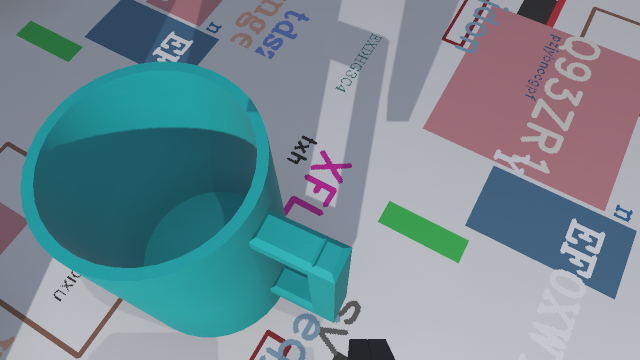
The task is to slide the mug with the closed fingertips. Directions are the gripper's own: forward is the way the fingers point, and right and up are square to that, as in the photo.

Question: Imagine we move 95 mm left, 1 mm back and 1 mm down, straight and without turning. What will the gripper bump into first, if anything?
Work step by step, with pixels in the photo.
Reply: Path of the gripper's tip: (367, 350) to (32, 351)
Height above the table: 76 mm to 76 mm
Nothing is in the way.
Answer: Nothing

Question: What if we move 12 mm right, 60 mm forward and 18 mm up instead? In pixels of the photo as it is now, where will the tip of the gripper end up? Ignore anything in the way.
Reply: (387, 239)

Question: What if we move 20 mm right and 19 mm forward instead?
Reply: (426, 324)
